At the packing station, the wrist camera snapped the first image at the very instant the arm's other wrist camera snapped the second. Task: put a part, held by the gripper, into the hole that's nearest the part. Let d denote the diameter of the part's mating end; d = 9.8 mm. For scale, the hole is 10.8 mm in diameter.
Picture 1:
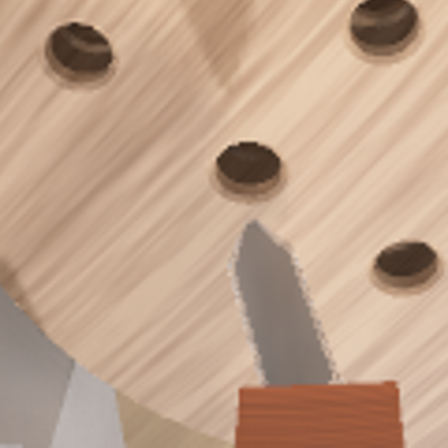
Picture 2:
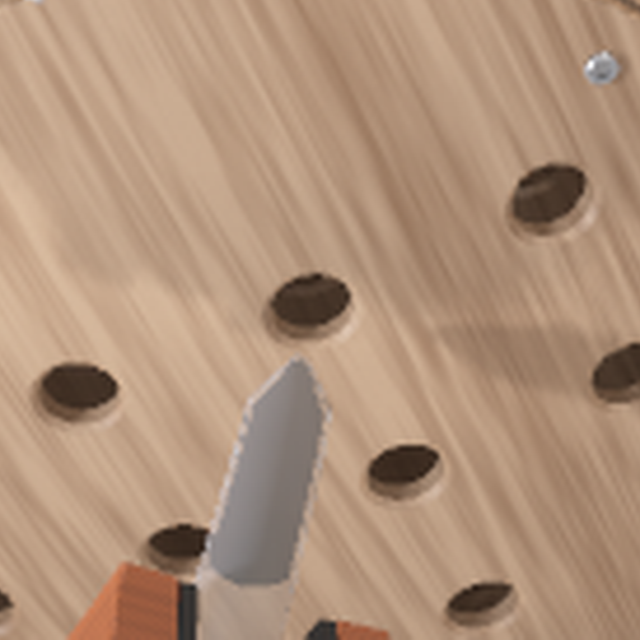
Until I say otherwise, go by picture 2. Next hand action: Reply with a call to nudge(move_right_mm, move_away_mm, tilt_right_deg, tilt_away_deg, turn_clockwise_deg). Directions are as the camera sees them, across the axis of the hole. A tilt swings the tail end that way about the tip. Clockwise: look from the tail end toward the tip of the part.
nudge(2.3, 0.6, 13, -7, 0)
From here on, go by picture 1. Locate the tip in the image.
[250, 224]
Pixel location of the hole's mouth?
[248, 172]
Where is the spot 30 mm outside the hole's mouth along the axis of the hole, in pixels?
[238, 284]
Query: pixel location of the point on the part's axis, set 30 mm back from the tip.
[295, 365]
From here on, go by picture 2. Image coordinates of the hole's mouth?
[313, 312]
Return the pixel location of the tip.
[300, 361]
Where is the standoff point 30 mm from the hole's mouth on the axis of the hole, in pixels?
[333, 452]
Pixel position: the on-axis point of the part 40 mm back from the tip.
[236, 616]
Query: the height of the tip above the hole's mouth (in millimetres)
11.7 mm
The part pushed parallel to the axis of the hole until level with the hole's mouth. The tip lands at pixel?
[294, 311]
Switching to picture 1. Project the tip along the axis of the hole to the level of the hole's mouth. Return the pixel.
[253, 183]
